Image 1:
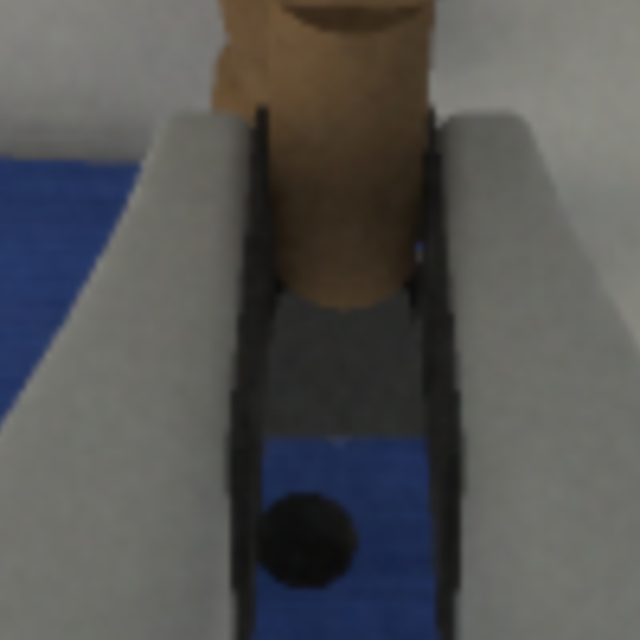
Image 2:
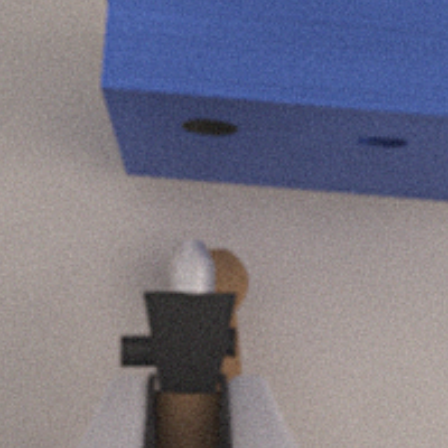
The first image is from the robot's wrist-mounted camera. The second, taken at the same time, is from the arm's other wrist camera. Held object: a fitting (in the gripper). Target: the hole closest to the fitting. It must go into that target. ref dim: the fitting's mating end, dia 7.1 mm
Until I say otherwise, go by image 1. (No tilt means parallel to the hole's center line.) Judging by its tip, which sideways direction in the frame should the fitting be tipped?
Left
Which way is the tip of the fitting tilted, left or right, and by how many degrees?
Right, 5 degrees
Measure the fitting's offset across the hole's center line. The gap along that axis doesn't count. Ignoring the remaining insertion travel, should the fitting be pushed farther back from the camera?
No.
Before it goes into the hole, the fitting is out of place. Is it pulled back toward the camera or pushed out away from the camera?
Pushed out
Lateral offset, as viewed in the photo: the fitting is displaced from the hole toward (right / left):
Right
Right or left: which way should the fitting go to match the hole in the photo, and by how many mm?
Left, 0.8 mm
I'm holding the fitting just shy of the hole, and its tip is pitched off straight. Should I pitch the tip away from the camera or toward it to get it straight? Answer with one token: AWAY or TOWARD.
AWAY
